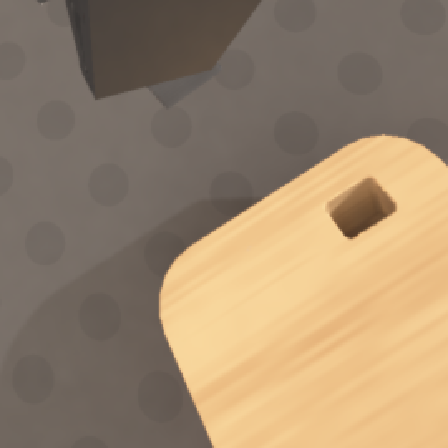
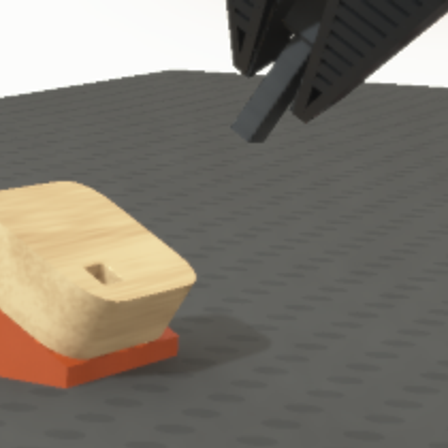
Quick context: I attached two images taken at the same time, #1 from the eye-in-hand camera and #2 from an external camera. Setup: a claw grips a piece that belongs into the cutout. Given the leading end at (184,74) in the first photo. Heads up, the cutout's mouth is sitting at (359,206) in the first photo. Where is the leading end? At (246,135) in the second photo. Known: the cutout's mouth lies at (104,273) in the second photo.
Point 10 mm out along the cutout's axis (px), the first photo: (348,177)
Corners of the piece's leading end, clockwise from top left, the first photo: (146,78), (201,39), (223,69), (165,110)
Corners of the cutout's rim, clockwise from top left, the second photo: (82,267), (103,262), (124,280), (104,284)
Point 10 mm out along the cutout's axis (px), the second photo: (126,235)
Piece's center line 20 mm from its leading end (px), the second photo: (302,54)
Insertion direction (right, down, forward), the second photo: [-0.42, 0.75, 0.51]
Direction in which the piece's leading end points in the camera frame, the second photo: [-0.48, 0.74, 0.47]
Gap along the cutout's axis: 39.4 mm
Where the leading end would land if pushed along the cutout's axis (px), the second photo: (153,286)
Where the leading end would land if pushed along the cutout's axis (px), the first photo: (269,209)

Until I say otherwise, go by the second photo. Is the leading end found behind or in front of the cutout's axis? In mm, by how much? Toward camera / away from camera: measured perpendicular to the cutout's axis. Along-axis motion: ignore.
Behind, 8.0 mm

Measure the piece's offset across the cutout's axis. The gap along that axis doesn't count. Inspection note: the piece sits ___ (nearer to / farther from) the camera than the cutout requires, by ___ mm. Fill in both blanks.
Farther from, 8.0 mm

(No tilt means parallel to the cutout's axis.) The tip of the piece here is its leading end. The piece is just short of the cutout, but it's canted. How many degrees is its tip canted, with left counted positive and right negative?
+3°

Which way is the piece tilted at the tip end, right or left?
Left

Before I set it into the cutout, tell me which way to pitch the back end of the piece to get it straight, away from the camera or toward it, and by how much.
Toward the camera by 3°

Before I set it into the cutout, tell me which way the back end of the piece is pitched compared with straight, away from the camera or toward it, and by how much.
Away from the camera by 3°

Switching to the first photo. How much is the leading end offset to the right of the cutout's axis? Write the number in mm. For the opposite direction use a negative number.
-12.2

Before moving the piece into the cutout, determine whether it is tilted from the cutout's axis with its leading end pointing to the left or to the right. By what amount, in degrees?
Right, 4 deg
